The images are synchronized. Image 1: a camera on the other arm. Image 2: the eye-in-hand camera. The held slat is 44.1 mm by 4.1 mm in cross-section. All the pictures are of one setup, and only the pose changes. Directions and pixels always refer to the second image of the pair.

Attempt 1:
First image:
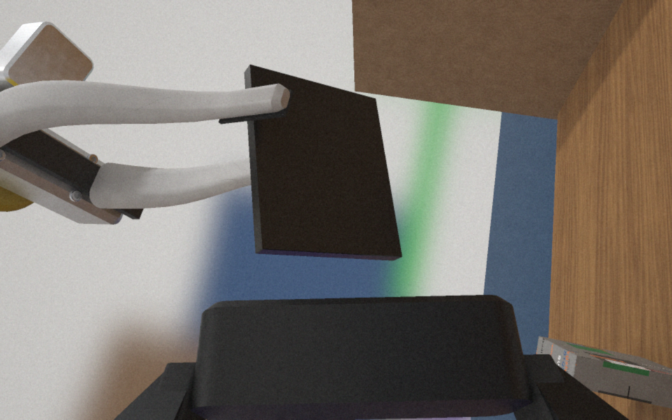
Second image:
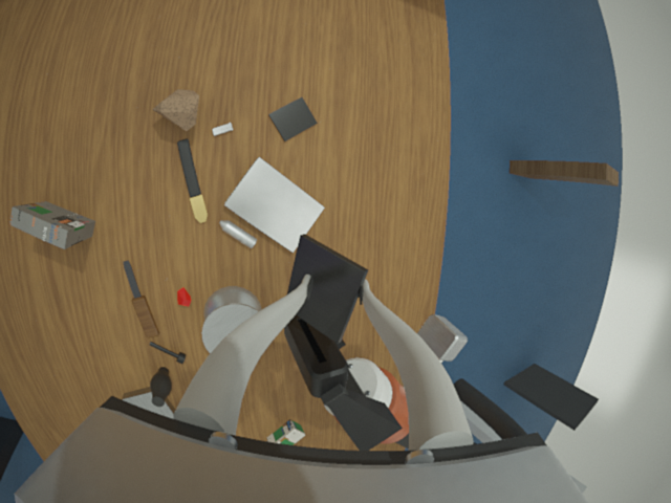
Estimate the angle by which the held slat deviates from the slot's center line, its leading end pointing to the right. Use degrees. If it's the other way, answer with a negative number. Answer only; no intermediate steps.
-11
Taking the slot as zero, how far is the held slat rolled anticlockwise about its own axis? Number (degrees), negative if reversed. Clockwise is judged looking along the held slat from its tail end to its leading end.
32
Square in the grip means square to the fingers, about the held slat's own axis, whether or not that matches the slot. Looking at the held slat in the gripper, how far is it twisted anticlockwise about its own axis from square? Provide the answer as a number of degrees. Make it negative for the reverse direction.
-32
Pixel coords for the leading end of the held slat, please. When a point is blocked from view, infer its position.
(311, 323)

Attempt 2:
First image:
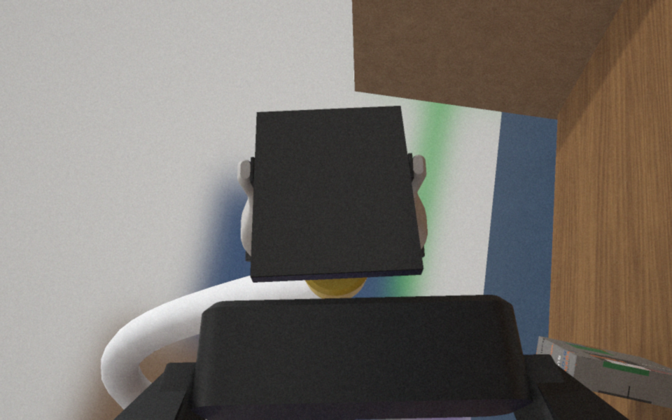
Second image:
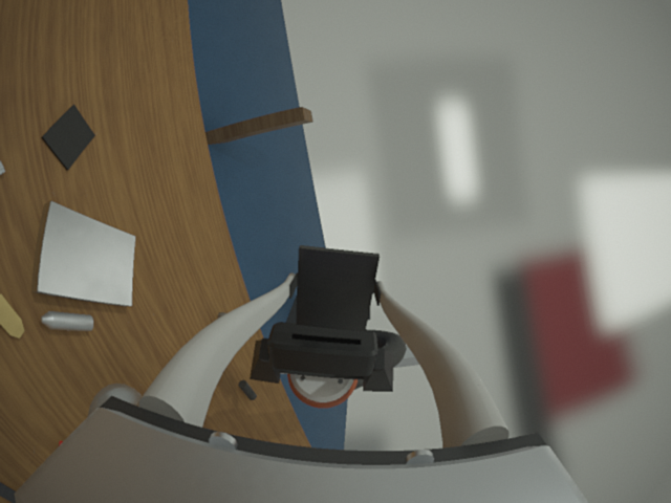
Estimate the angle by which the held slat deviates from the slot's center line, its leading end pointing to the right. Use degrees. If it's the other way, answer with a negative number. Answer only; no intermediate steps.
-1
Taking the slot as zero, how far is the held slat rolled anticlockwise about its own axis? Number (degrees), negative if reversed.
0
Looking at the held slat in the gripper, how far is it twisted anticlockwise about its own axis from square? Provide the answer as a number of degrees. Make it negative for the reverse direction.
0
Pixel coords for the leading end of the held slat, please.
(330, 326)

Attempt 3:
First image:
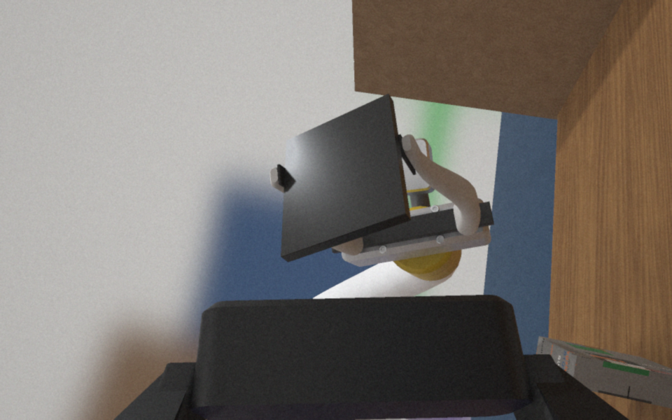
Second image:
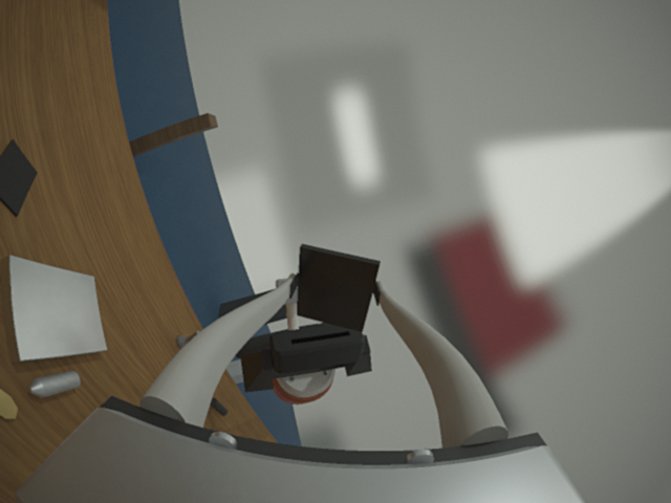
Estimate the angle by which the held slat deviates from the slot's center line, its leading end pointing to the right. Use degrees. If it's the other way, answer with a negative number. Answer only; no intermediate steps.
-3
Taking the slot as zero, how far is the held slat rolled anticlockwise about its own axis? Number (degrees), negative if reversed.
-30
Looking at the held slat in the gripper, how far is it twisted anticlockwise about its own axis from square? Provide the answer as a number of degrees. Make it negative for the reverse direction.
-10
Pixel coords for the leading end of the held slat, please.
(329, 322)

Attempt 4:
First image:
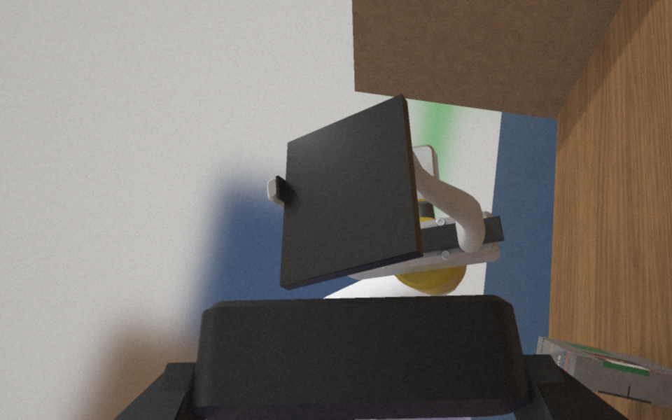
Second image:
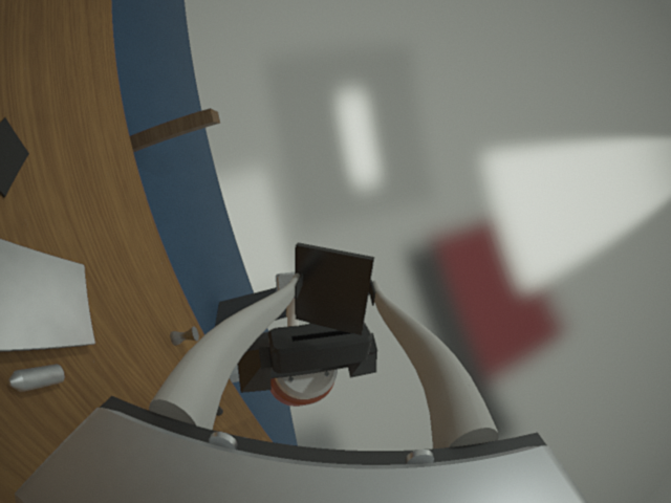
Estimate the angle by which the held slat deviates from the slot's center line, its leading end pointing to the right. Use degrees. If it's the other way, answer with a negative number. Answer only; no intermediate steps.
1
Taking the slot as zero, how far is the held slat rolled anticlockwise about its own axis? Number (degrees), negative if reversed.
-32
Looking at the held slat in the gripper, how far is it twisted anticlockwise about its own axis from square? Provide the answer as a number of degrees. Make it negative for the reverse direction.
-13
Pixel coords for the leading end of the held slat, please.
(328, 325)
